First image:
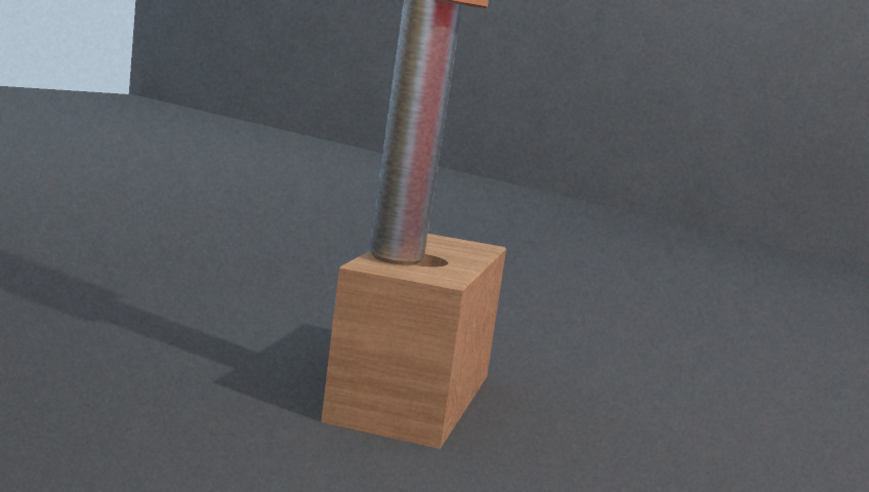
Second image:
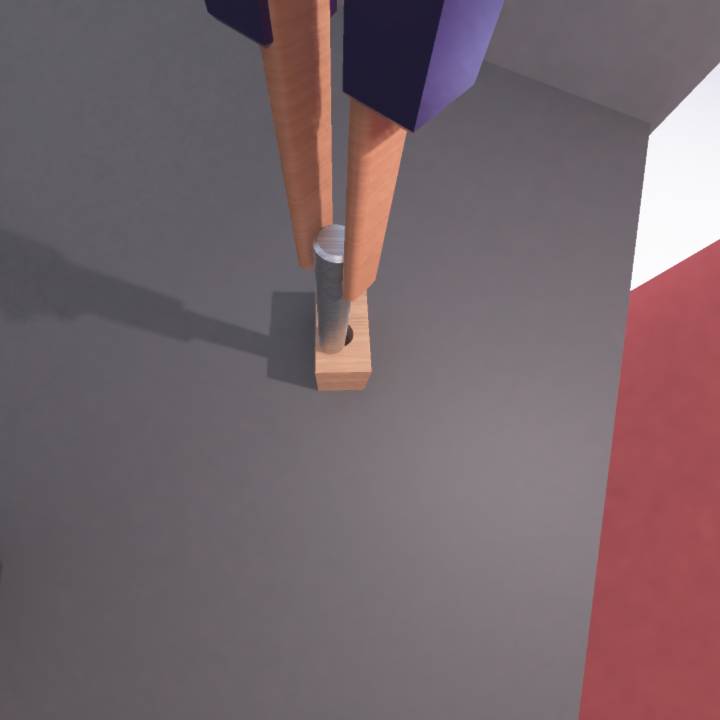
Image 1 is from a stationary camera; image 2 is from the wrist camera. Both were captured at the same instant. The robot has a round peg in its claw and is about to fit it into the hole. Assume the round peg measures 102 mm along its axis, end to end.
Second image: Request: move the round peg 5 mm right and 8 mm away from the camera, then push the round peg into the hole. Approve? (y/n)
Yes. It's already straight, so go ahead.
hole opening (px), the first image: (417, 259)
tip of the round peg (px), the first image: (396, 259)
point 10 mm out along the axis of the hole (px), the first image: (421, 229)
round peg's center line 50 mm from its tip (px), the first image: (418, 107)
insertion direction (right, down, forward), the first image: [-0.13, 0.97, 0.19]
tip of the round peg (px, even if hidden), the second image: (332, 343)
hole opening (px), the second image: (339, 333)
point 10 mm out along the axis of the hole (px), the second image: (339, 327)
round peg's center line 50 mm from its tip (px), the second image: (333, 308)
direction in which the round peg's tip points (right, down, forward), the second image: [-0.11, 0.33, 0.94]
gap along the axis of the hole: 0 mm
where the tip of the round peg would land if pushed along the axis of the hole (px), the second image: (332, 343)
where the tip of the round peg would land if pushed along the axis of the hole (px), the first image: (395, 260)

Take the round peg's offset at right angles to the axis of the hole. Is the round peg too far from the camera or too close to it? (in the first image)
Too close to the camera, by 6 mm.
